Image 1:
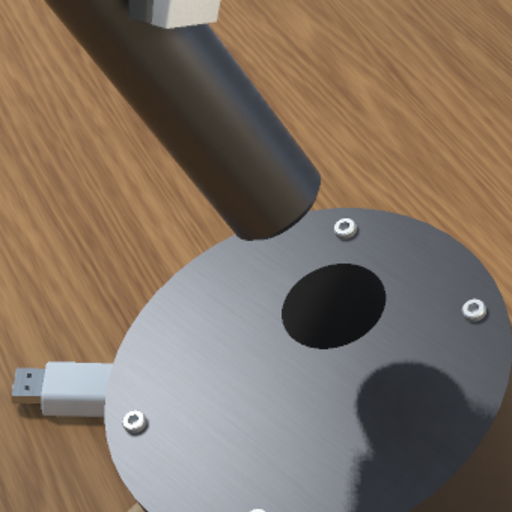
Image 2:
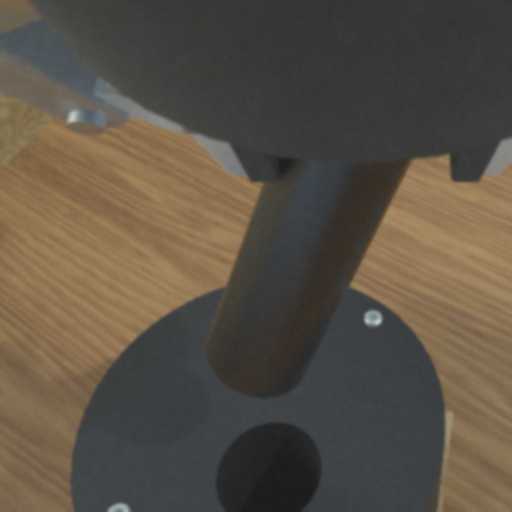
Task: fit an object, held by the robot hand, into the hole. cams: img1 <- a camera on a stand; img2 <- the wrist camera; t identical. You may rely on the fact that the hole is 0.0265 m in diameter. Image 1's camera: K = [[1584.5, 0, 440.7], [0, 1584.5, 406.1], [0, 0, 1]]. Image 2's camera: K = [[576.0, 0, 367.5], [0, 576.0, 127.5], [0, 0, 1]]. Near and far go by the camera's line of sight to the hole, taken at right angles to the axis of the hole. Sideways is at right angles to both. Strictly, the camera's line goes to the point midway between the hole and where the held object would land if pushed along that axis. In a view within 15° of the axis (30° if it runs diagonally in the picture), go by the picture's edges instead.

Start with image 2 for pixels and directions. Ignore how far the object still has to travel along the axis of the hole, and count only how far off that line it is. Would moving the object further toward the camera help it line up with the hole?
Yes
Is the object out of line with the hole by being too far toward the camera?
No
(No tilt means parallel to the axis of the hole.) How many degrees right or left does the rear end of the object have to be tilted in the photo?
20° left.
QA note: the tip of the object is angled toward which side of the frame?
Left
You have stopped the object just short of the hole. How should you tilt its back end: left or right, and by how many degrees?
Left, 20°
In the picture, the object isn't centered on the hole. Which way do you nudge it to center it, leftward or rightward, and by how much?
Leftward, 0.8 mm
